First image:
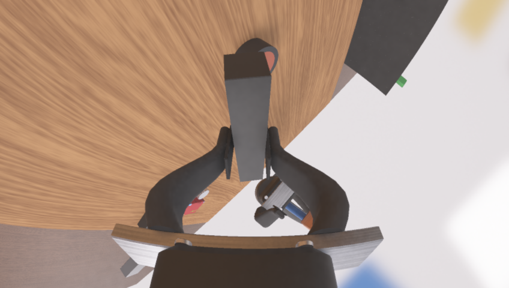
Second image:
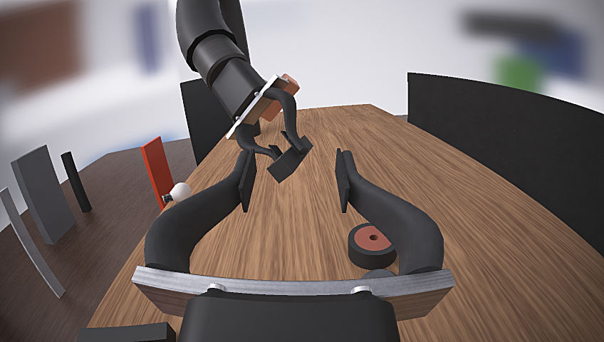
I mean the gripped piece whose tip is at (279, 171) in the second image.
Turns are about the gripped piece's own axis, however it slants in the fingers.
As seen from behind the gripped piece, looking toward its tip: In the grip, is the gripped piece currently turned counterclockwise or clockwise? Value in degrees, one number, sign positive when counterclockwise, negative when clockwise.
7.2
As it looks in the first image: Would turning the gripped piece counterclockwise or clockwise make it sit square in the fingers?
Clockwise
